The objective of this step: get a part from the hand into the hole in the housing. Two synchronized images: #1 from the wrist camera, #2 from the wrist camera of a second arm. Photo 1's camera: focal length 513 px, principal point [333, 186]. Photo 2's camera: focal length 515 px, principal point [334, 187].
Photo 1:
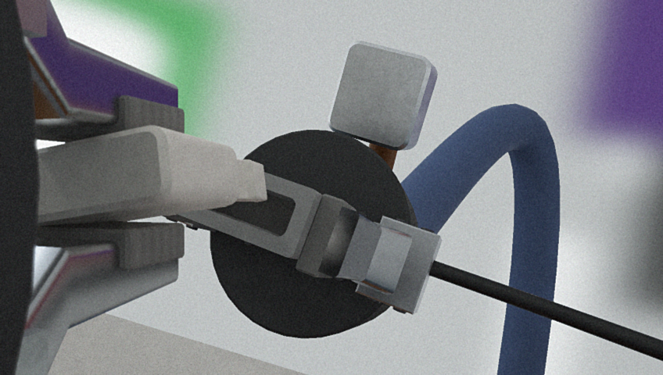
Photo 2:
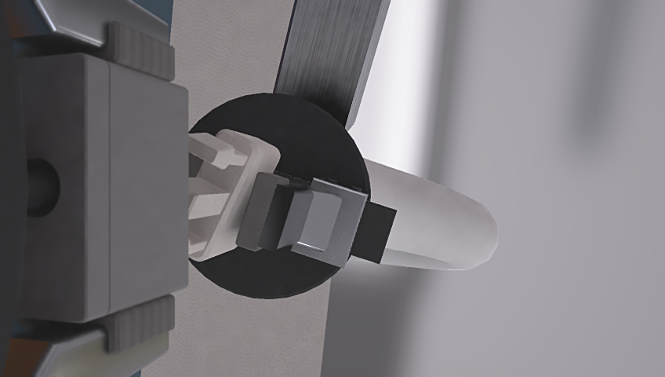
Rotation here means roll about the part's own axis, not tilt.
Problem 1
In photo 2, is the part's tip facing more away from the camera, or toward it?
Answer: toward
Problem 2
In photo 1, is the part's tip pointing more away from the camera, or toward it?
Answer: away
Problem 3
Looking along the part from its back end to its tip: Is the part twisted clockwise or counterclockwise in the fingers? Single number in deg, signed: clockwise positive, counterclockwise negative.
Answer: -9
